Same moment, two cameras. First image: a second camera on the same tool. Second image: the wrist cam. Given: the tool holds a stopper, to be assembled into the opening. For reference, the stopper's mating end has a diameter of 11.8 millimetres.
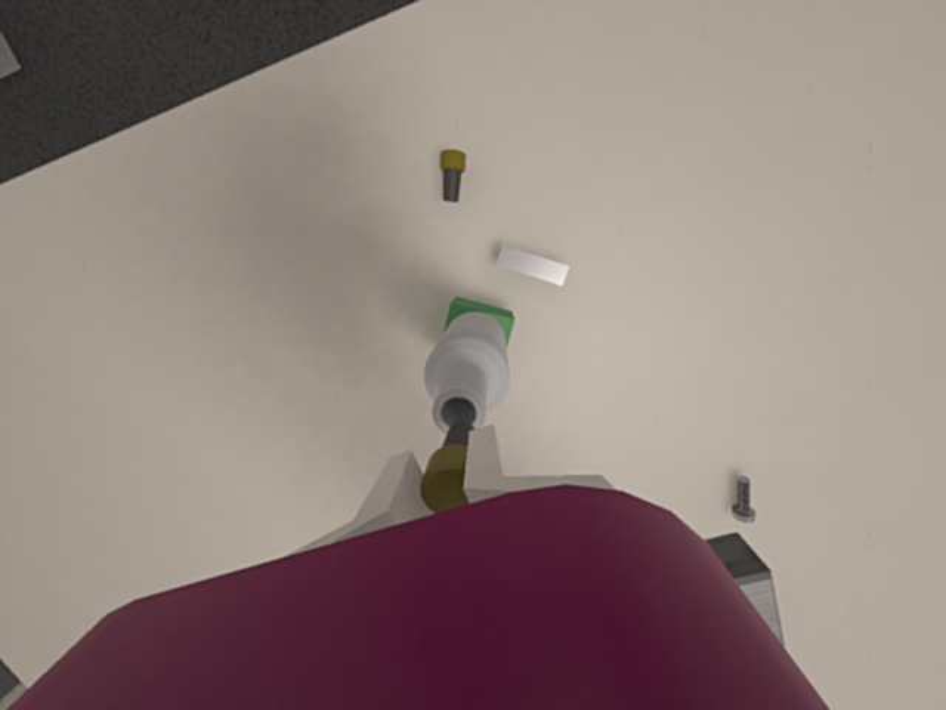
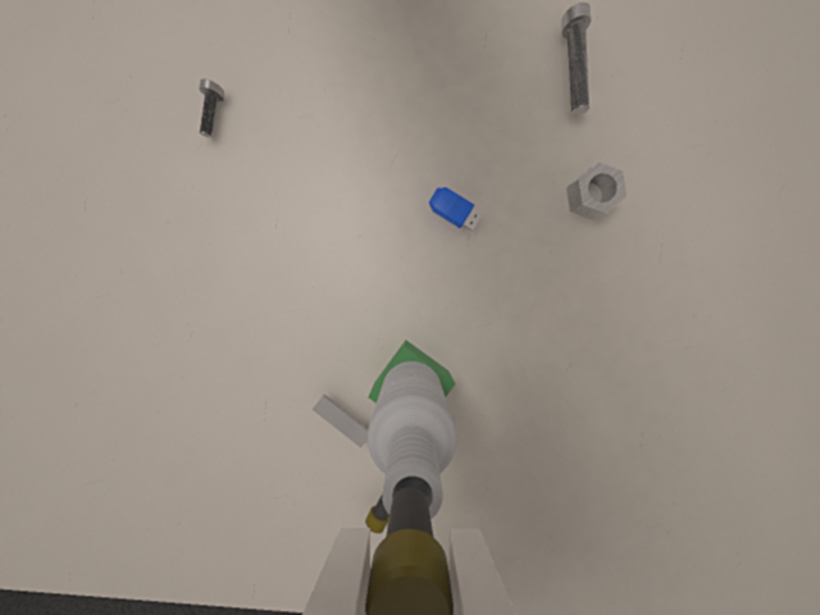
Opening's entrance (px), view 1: [458, 413]
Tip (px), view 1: [462, 436]
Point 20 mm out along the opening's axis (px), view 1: [451, 443]
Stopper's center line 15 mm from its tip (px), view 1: [457, 463]
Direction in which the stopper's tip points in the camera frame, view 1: [0.06, -0.28, 0.96]
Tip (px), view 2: [409, 505]
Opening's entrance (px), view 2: [412, 495]
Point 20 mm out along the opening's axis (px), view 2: [413, 551]
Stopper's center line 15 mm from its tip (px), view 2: [409, 551]
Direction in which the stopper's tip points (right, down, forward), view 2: [0.00, -0.03, 1.00]
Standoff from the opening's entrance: 9.6 mm
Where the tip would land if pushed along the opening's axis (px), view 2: [410, 483]
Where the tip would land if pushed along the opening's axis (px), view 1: [464, 422]
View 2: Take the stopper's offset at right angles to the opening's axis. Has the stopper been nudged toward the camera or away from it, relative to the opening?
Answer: Toward it
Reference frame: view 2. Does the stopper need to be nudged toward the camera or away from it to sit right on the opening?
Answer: Away from it
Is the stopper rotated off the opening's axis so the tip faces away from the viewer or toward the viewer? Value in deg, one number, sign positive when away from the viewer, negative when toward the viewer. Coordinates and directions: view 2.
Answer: 0
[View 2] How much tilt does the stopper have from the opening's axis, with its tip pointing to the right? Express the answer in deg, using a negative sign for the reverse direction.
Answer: 0
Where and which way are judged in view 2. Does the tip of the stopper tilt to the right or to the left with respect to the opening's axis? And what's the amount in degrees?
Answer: 0 deg
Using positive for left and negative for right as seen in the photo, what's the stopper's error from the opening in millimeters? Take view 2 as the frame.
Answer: +0.8 mm
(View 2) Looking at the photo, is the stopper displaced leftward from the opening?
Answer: Yes
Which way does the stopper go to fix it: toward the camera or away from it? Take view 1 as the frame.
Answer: Toward the camera, 3.0 mm.
